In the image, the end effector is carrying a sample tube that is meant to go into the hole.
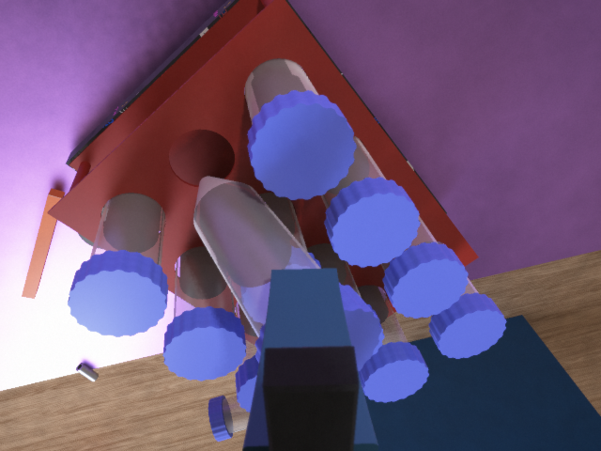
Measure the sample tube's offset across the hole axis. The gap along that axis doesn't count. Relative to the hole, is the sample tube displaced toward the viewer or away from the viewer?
Away from the viewer
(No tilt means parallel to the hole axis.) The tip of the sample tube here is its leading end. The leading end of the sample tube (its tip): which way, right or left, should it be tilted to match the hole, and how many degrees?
Right, 18°
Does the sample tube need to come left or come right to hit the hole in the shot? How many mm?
Left, 1.5 mm
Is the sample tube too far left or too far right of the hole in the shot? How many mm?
Right, 1.5 mm
